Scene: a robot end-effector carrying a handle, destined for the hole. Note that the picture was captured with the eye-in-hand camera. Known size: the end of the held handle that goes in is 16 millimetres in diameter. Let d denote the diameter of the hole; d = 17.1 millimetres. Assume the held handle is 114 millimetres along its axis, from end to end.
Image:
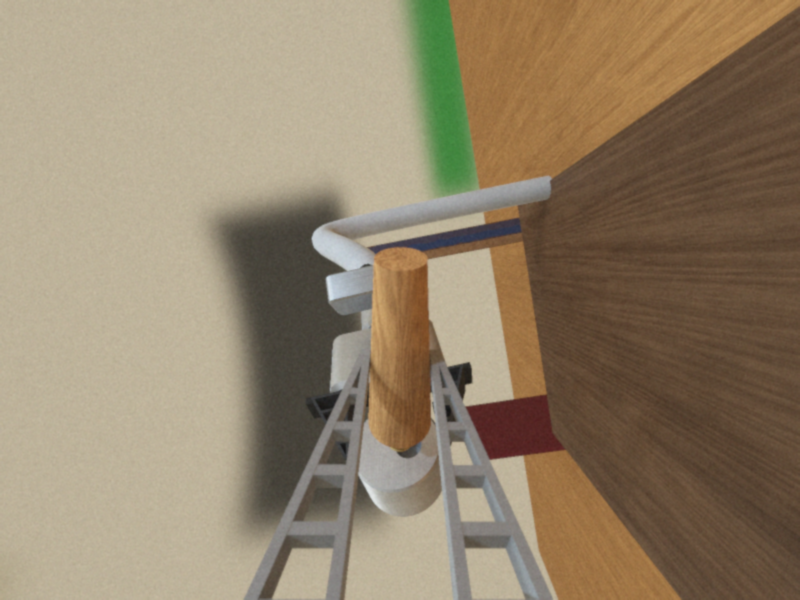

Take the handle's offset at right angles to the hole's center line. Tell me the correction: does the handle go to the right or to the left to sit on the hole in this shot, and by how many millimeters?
To the right, 3.8 millimeters

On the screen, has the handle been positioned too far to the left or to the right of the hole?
It has been positioned too far to the left.

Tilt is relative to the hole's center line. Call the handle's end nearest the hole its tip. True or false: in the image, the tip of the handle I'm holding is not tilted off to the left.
False

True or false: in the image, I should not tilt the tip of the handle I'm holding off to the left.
True

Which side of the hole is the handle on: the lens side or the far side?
the lens side
